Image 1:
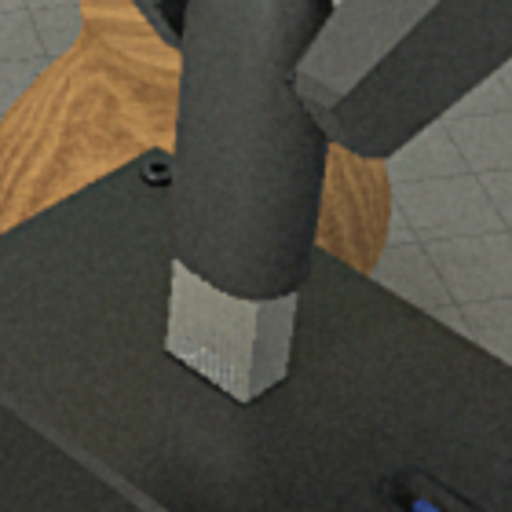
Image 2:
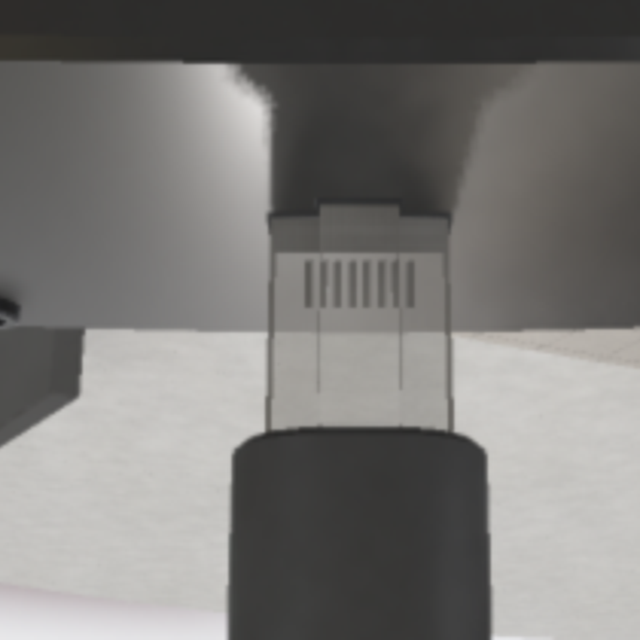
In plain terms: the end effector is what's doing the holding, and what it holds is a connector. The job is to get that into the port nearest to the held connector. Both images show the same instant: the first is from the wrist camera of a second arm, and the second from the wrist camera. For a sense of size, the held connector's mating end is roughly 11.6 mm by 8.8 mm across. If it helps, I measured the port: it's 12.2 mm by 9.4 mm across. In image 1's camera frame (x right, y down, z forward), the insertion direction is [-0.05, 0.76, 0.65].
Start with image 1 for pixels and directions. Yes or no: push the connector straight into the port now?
Yes. It's lined up and straight, so push it straight in.
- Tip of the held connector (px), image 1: [225, 364]
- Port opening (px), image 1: [225, 365]
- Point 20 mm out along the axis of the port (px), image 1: [242, 221]
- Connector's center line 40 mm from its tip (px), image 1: [260, 56]
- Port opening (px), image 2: [359, 233]
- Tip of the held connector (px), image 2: [359, 235]
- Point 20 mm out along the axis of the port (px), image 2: [359, 523]
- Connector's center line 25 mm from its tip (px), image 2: [359, 602]
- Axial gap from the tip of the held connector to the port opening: 0.2 mm
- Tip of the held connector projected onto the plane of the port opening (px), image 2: [359, 233]
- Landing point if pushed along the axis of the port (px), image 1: [225, 365]
